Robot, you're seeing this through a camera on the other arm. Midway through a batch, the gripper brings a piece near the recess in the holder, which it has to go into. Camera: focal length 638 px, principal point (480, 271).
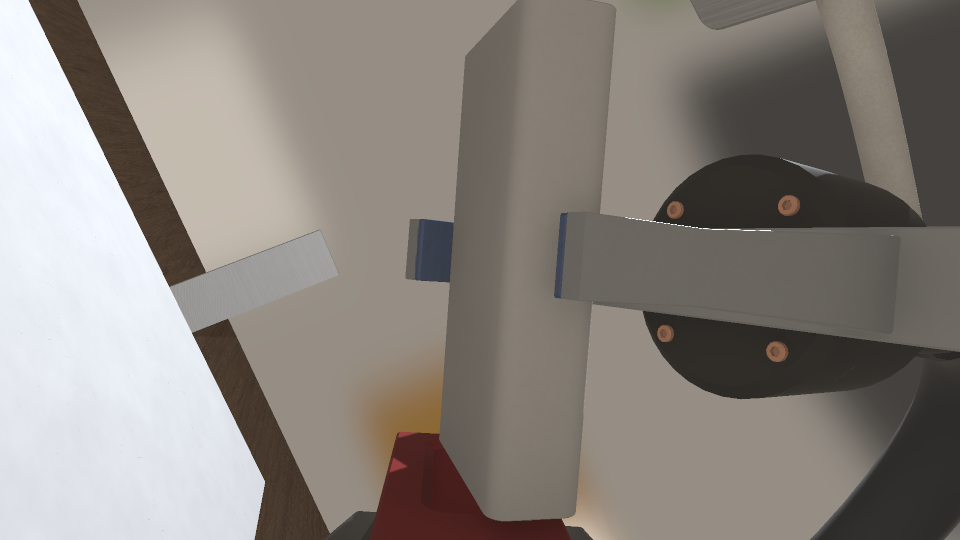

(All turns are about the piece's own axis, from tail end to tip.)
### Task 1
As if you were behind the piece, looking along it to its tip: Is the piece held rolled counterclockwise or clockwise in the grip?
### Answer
clockwise
